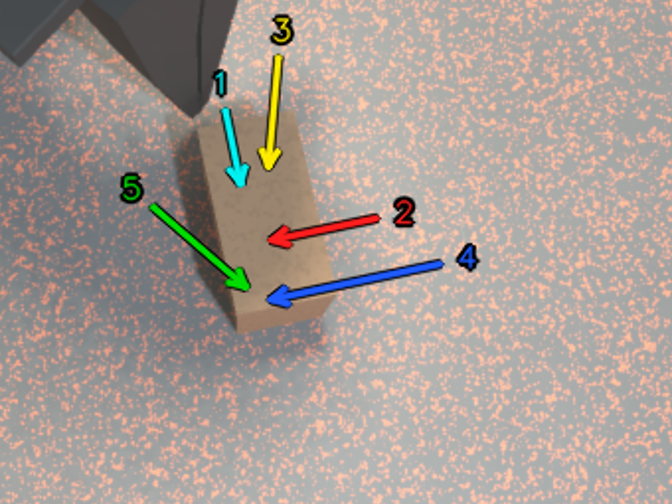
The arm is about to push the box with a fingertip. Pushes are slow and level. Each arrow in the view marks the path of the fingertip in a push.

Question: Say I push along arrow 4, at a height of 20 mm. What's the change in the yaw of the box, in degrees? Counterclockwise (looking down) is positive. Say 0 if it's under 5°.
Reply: -37
